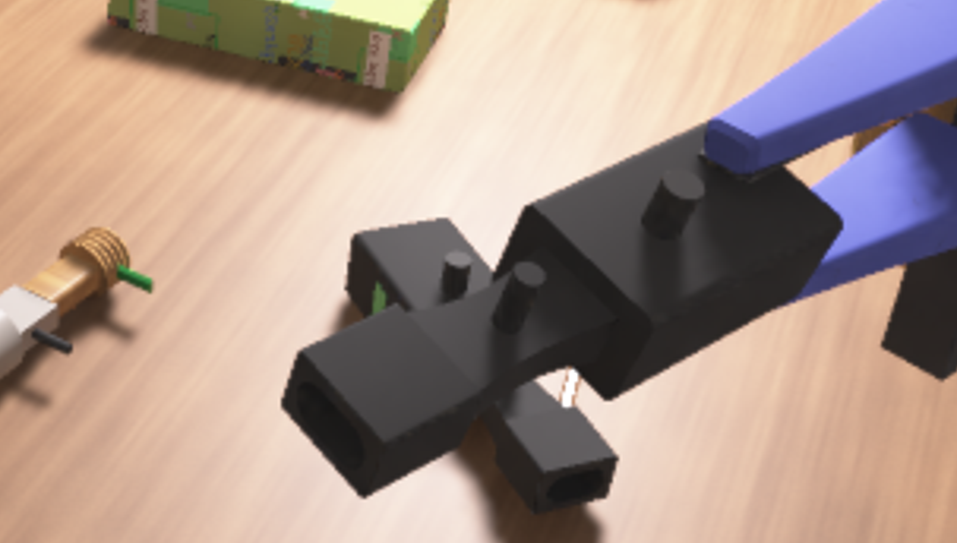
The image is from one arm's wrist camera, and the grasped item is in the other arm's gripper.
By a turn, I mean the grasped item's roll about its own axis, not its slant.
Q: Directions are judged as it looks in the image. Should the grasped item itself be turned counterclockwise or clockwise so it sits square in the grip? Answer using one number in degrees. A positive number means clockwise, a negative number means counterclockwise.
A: -16
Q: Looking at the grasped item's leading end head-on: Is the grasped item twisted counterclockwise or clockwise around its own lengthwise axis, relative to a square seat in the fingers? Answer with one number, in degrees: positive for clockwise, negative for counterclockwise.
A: 16
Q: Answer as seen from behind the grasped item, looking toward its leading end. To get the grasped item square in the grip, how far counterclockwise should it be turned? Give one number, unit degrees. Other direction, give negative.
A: -16
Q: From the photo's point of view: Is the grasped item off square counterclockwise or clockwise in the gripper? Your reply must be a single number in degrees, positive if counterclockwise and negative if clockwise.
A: -16
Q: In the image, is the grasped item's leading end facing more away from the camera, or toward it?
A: toward
